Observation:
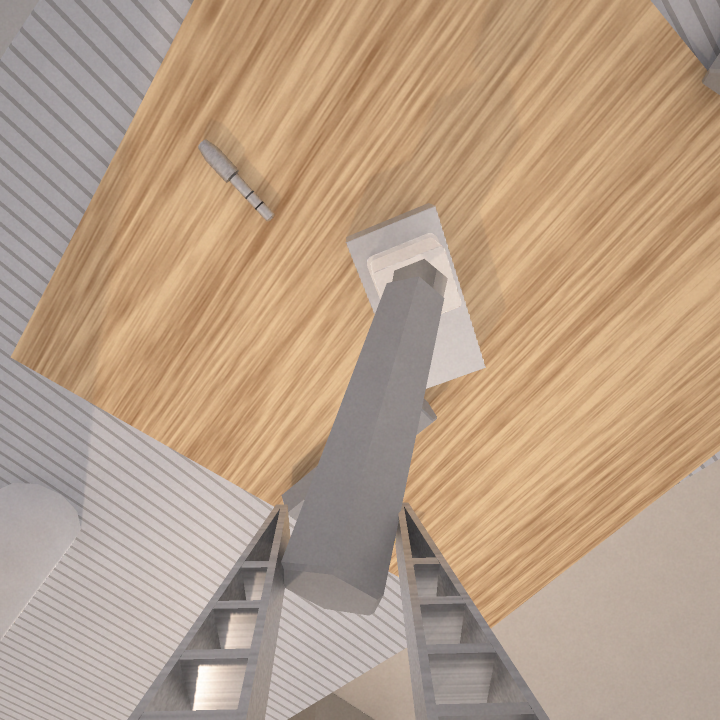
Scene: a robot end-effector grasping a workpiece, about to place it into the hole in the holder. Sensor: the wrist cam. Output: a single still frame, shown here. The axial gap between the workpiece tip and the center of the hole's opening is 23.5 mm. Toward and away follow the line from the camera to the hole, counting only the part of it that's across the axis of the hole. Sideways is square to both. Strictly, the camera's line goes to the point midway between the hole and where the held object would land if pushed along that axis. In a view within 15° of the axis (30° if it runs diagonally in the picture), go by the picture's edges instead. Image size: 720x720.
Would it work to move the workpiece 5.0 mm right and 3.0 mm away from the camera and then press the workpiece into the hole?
Not yet. Tilt the workpiece's tail end 24 degrees right and 11 degrees towards the camera, pivoting on its leading end. Then make that move, and guide it straight in.

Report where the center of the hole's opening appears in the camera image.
(418,289)

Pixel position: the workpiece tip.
(412,302)

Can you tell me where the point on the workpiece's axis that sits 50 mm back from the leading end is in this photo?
(389,381)

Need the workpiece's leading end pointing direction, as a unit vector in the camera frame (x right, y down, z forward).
[0.25, -0.67, 0.70]

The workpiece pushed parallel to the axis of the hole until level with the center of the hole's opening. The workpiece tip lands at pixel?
(406,289)

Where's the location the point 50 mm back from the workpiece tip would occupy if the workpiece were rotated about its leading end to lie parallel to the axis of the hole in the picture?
(430,342)

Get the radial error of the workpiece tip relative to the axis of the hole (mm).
5.9 mm
